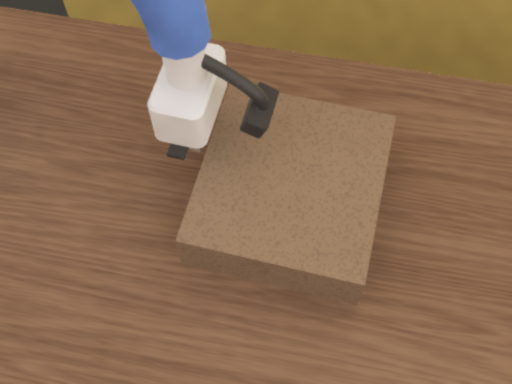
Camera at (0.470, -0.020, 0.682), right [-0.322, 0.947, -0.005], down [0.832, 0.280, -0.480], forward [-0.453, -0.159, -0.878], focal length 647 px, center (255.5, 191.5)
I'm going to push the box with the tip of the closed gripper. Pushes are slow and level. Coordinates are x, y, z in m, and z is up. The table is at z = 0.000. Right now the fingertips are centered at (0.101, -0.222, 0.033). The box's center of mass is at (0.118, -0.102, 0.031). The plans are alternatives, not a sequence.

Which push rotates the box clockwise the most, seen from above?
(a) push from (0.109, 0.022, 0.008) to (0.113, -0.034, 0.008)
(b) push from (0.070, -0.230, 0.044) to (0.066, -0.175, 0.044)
(b)

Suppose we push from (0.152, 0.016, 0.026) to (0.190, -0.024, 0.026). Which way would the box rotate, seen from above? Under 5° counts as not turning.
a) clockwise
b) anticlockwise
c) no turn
a

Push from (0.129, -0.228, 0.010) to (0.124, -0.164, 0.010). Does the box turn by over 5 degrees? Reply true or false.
false
